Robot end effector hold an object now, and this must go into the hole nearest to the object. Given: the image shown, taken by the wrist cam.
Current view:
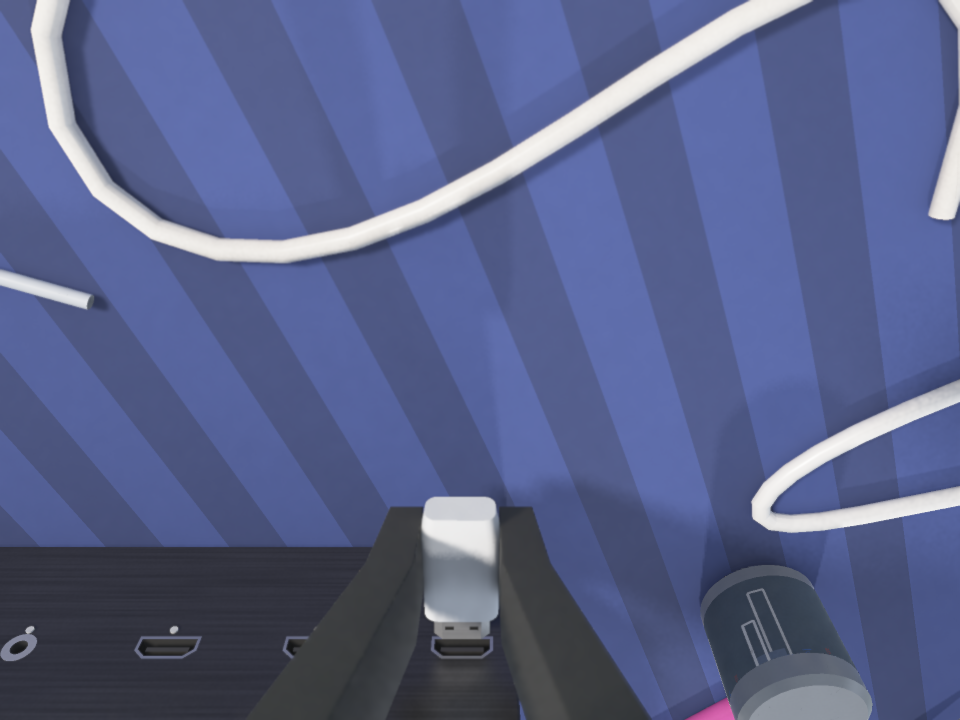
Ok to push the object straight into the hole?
Yes. It's lined up and straight, so slide it straight in.
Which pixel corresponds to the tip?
(462, 632)
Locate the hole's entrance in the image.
(462, 647)
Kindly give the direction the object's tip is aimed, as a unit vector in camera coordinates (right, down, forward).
[0.00, 0.87, 0.50]
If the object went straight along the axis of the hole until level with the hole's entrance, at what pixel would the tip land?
(462, 647)
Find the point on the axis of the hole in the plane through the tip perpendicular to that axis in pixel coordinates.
(461, 632)
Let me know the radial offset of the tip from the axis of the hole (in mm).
0.1 mm
